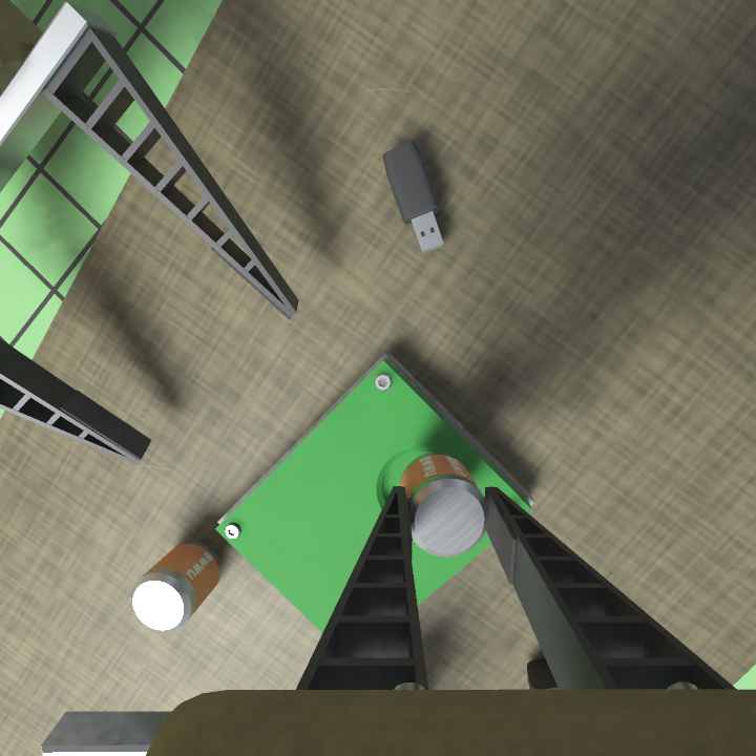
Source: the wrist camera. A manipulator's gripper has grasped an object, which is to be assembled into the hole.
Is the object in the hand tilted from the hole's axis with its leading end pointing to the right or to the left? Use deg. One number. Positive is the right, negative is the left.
-10
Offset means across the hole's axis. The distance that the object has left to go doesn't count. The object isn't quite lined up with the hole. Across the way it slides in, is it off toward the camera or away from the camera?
toward
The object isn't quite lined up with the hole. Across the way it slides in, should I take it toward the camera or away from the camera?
away
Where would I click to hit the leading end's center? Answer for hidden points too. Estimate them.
(434, 484)
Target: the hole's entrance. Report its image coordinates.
(421, 491)
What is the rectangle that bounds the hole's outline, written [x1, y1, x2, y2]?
[382, 452, 462, 528]
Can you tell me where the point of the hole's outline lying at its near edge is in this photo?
(425, 452)
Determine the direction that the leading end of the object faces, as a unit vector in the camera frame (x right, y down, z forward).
[-0.05, -0.16, 0.98]
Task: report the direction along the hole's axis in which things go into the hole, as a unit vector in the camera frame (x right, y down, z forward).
[0.12, -0.16, 0.98]
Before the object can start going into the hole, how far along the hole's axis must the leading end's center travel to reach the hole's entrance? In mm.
8.9 mm
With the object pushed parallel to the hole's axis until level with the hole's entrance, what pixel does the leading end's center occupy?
(434, 475)
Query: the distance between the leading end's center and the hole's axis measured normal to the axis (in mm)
7.7
